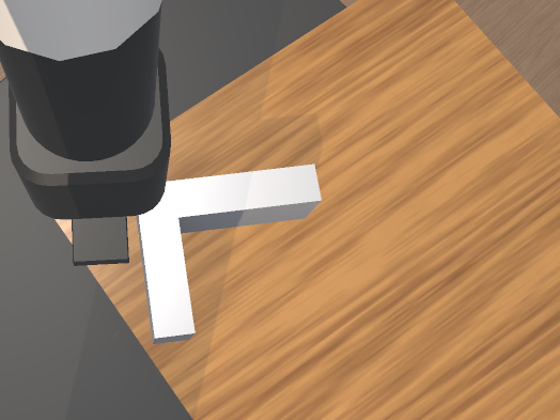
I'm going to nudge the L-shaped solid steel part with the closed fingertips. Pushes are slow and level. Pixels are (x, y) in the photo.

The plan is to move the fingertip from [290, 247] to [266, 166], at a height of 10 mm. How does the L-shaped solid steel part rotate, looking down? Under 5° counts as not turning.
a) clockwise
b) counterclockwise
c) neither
b

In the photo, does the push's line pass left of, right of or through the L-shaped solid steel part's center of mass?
Right of it
